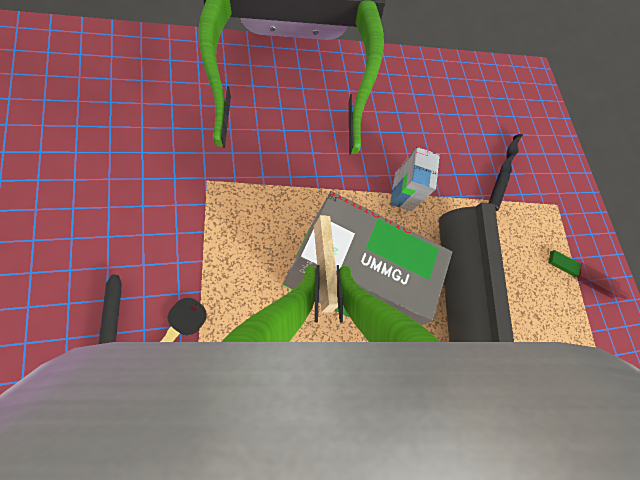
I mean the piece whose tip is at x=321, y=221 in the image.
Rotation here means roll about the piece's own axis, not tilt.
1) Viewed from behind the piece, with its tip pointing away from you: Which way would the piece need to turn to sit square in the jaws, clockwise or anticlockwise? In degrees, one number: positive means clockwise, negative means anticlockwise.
-18

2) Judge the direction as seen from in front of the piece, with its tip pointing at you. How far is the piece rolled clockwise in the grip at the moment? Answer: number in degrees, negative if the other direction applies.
-18
